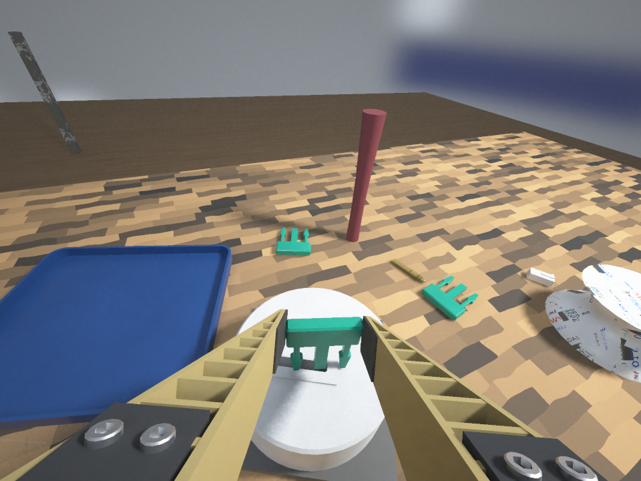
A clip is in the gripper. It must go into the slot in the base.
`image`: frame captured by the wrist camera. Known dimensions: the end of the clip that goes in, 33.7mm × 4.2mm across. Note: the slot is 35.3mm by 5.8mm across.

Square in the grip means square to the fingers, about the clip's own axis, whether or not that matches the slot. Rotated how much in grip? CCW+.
+8°
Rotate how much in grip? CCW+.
-8°
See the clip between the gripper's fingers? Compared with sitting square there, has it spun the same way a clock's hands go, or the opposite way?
It has spun the opposite way to a clock's hands, by 8°.
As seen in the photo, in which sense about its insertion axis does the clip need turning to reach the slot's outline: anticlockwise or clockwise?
clockwise
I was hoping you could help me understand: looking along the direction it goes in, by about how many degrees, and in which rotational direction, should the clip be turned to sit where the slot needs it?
11° clockwise
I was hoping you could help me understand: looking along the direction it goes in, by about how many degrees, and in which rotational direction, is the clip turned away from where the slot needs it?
11° counterclockwise
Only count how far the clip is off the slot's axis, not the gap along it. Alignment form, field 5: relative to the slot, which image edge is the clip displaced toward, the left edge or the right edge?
Right edge
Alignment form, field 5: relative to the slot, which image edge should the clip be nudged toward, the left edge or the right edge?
Left edge
